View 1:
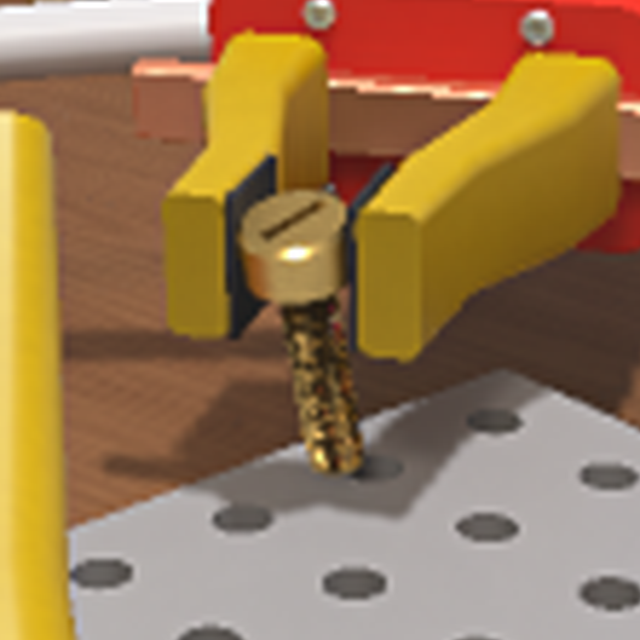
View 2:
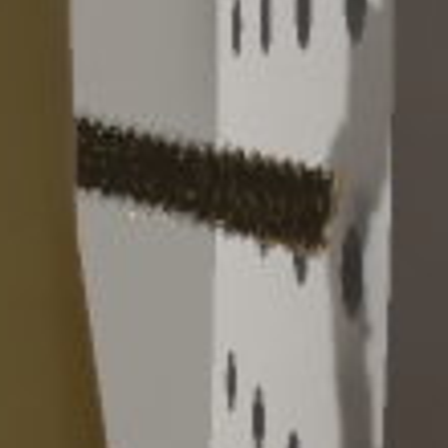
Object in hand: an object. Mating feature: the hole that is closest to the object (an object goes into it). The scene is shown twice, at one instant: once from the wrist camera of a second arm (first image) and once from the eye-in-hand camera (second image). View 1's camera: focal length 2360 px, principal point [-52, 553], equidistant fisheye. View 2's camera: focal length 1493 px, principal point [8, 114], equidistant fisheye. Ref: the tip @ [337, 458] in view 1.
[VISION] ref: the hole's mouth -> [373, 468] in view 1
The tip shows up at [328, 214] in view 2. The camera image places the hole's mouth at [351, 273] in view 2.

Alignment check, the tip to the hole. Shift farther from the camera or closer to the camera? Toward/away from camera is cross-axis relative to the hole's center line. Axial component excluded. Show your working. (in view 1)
View 1: tip at [337, 458], hole at [373, 468]
View 2: tip at [328, 214], hole at [351, 273]
Let g be the gap along the axis, d the offset away from view 1's camera, and s the offset to the right in view 1
s ≈ -5.0 mm
In view 1 it looks 1.3 mm out along the axis: 0.89 g + 0.45 d = 1.3
In view 2 it looks -4.8 mm across the axis (down is positive): 0.74 d + 0.68 s = -4.8
Solving: g = 2.4 mm, d = -1.9 mm
Answer: farther
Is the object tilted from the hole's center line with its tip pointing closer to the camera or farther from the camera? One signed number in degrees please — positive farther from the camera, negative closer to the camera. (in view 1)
12
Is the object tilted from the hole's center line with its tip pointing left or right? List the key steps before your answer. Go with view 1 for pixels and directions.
Tip at [337, 458]
30 mm back along its center line: [304, 277]
If it were straight, that would be at [333, 253]
The difference has a component of 29.4 px left
At about 7.68 px/mm, that's 29.4 / 7.68 = 3.8 mm
Its back end leans asin(3.8 / 30) = 7° that way, so its tip points right
Answer: right
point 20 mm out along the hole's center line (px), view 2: [110, 274]
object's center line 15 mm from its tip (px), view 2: [149, 170]
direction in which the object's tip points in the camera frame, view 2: [0.97, 0.24, -0.08]
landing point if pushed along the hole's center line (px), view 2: [357, 214]
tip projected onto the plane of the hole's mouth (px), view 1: [337, 474]
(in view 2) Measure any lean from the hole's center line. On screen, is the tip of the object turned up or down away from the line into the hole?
down
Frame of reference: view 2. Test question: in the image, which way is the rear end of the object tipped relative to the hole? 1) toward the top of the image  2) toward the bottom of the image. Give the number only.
1
